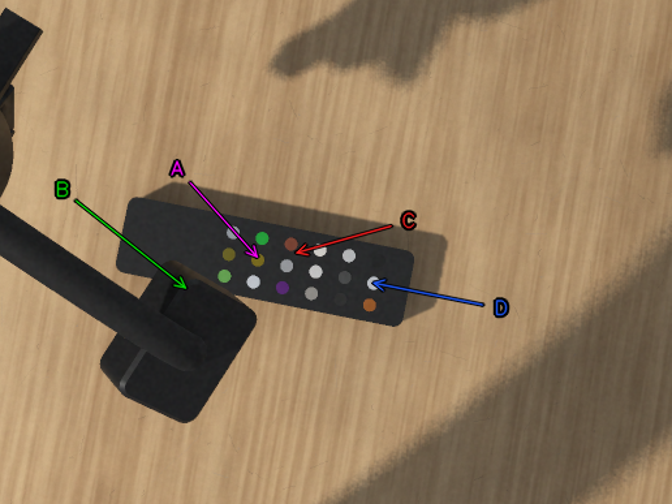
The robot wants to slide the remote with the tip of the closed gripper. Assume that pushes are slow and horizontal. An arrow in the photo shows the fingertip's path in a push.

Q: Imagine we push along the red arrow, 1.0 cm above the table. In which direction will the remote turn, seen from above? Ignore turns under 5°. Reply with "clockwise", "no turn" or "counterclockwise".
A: clockwise
